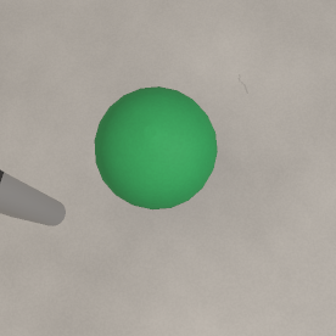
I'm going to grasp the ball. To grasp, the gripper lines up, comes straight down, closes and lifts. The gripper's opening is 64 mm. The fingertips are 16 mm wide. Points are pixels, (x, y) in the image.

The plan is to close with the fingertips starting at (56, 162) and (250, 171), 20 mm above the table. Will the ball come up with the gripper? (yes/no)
yes
